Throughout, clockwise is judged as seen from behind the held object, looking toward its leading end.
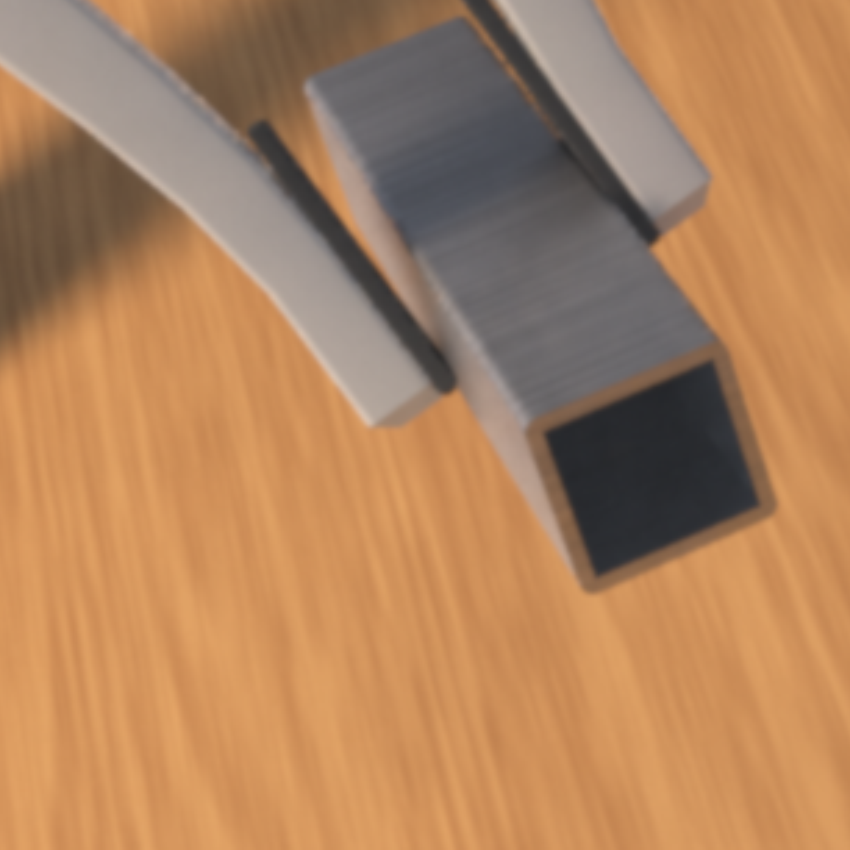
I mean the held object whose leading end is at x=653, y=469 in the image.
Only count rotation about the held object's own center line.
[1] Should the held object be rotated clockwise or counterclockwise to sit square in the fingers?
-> clockwise
